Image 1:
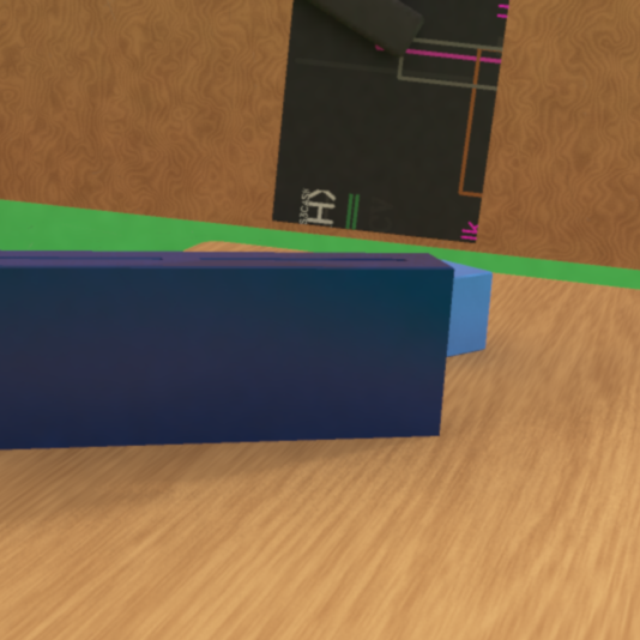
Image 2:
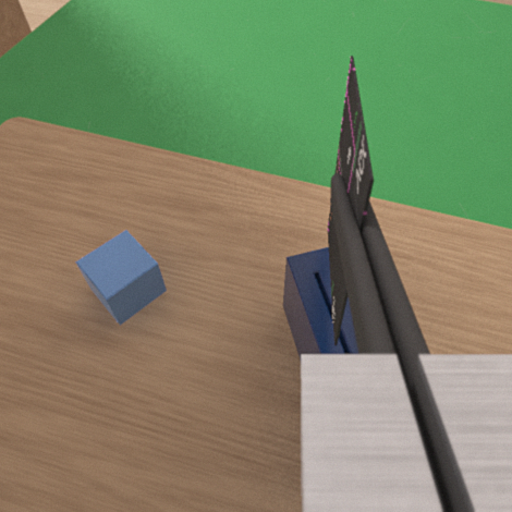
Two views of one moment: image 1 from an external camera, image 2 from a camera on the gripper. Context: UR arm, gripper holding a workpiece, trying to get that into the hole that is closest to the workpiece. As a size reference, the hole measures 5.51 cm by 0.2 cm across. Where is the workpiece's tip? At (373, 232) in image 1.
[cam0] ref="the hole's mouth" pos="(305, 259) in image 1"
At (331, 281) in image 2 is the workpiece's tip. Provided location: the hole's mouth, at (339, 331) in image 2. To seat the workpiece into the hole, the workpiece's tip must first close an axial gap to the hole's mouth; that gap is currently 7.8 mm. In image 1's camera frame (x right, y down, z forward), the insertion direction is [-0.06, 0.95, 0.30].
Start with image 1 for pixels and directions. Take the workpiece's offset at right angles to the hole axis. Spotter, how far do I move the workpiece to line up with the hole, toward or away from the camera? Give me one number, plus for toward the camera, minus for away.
+2.9 mm
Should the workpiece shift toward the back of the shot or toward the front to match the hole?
Toward the front
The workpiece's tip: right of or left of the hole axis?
Right
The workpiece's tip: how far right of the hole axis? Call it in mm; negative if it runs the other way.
17.5
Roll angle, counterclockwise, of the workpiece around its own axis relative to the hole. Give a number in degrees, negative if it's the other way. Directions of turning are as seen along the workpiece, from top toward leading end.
-18
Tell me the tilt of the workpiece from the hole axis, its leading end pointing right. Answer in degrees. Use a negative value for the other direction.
-3
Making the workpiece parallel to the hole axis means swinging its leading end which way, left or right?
Right
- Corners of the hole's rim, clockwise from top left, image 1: (203, 258), (401, 259), (403, 260), (204, 259)
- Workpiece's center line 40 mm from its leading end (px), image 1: (391, 76)
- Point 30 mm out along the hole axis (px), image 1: (311, 144)
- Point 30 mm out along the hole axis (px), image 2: (350, 294)
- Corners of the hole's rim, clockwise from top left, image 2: (314, 273), (318, 272), (369, 400), (364, 402)
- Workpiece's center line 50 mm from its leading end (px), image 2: (345, 198)
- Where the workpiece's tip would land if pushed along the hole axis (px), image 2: (329, 290)
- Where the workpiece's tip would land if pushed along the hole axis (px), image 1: (371, 261)
